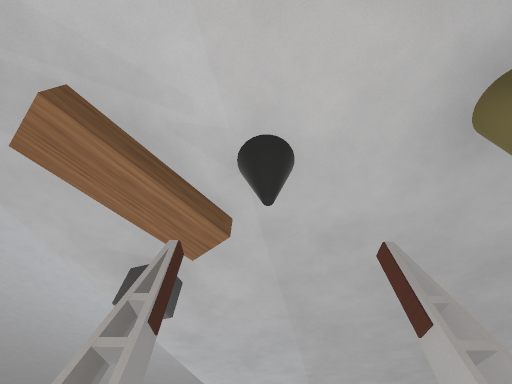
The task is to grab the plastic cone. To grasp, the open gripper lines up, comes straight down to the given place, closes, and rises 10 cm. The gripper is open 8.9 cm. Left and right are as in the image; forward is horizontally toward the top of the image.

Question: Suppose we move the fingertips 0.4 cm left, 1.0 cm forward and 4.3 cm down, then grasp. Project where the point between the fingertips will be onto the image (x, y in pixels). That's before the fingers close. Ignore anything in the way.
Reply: (269, 179)

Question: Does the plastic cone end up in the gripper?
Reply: Yes

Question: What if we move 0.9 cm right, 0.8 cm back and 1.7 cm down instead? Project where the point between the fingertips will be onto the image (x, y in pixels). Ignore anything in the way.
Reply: (294, 233)

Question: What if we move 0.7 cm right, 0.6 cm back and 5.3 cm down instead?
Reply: (284, 191)
